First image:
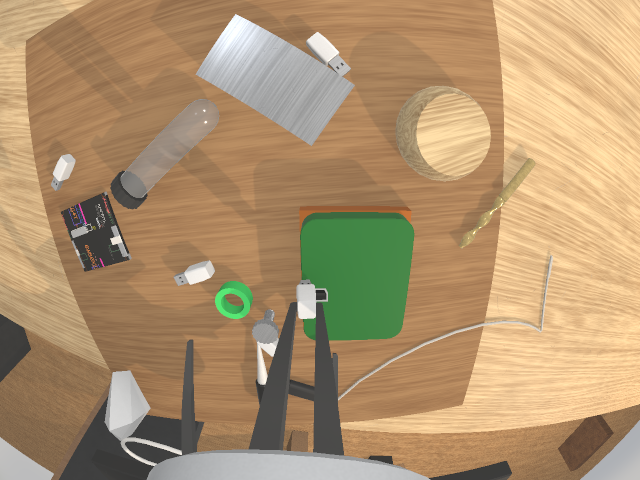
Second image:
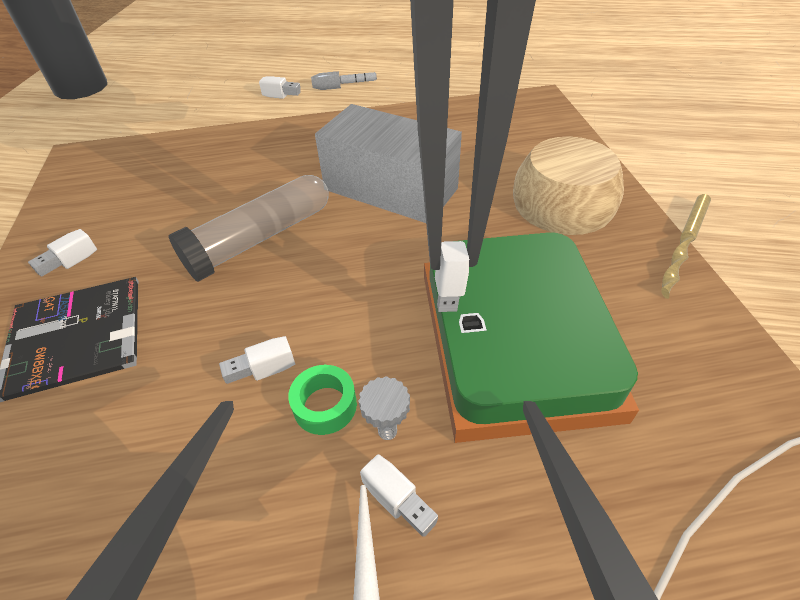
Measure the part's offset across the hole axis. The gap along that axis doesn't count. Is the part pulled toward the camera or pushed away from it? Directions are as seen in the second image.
pushed
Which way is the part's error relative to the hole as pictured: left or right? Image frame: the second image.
Left
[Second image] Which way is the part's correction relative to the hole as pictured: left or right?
Right
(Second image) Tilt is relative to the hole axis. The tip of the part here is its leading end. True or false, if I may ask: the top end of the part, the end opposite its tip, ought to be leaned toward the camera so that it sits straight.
True
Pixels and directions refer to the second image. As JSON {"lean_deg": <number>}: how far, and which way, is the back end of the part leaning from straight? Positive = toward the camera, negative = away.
{"lean_deg": -3}
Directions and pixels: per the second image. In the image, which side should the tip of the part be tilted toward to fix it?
Right
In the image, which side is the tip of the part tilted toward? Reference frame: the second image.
Left
